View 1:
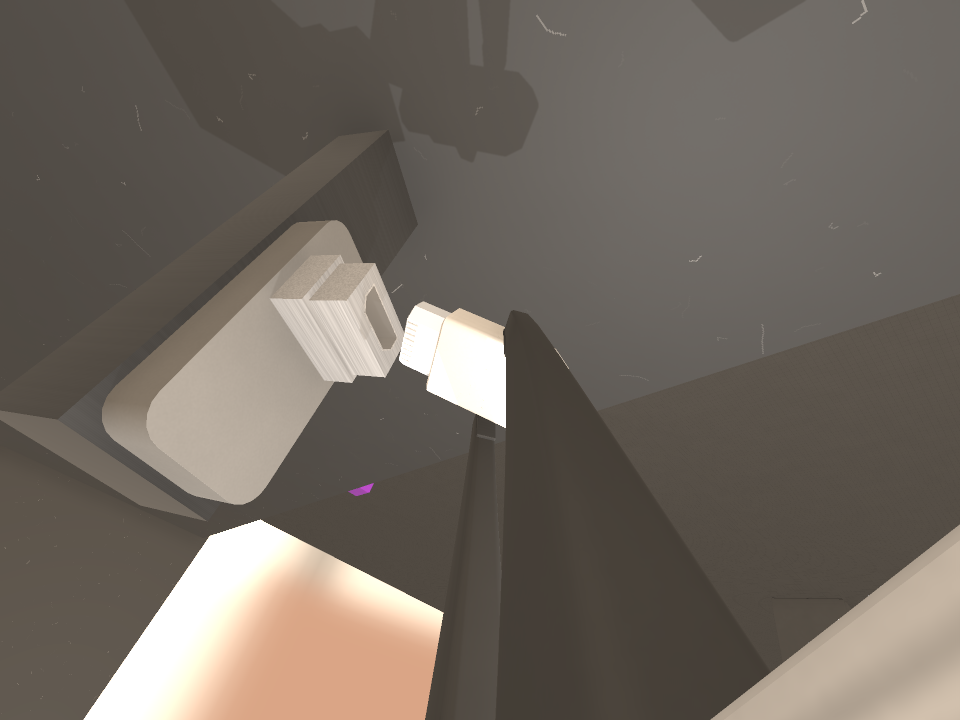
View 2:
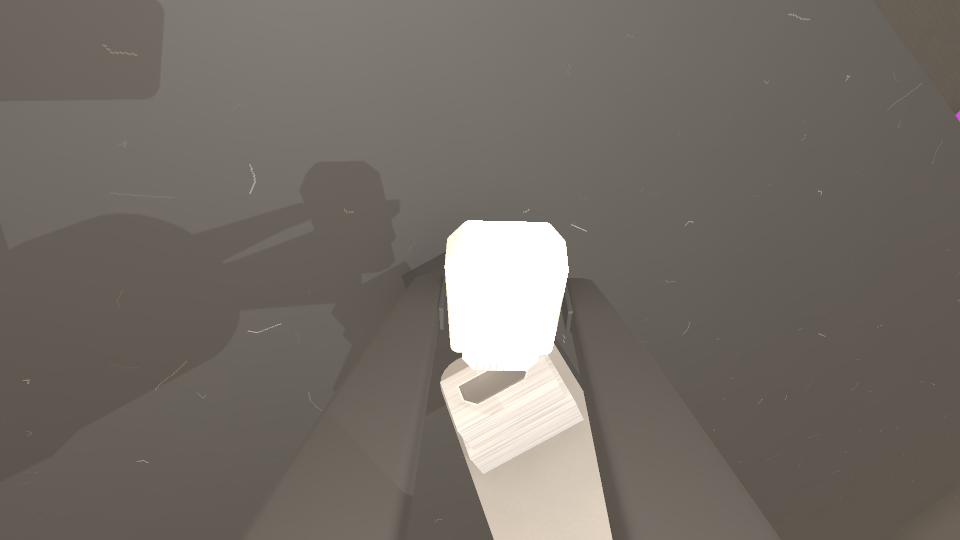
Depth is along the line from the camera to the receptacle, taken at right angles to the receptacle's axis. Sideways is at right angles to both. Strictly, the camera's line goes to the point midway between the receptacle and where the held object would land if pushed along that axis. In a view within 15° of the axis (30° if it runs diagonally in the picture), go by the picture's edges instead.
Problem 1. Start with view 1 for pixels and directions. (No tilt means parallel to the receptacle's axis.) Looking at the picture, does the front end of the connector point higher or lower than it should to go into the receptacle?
higher
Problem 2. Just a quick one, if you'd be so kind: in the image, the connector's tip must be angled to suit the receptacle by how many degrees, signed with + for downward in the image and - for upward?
+21°
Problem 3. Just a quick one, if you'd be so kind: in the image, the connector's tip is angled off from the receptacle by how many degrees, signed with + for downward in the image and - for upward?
-21°
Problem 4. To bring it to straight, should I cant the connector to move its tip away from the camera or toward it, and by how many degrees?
Tip away from the camera, 4°
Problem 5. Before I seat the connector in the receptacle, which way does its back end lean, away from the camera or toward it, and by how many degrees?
Away from the camera, by 4 degrees.
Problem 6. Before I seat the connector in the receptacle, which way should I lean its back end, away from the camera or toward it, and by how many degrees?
Toward the camera, by 4 degrees.
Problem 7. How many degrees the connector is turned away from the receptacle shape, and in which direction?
22° clockwise
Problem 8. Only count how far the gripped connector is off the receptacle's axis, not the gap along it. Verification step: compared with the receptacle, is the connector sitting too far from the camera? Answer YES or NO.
YES
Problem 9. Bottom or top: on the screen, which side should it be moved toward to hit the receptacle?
top
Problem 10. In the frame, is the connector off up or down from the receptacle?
down
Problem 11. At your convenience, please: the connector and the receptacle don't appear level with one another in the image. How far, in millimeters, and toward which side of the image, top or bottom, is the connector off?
Toward the bottom, 3.8 mm
